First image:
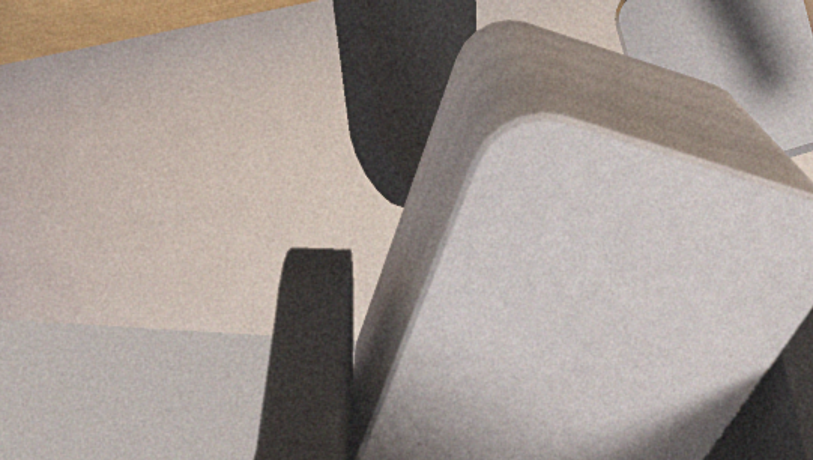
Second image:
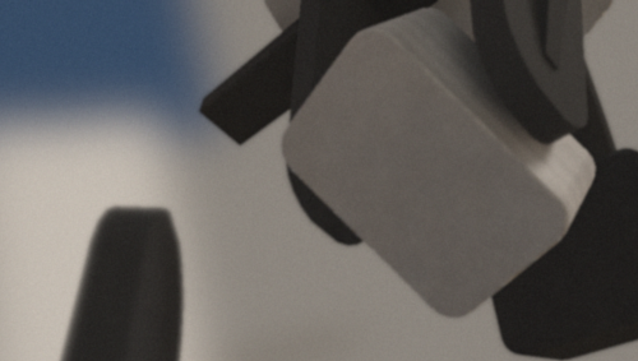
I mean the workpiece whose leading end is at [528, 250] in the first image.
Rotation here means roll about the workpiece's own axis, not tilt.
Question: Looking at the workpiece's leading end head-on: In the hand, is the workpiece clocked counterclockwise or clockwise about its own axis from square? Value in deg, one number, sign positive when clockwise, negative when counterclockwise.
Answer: -15.8
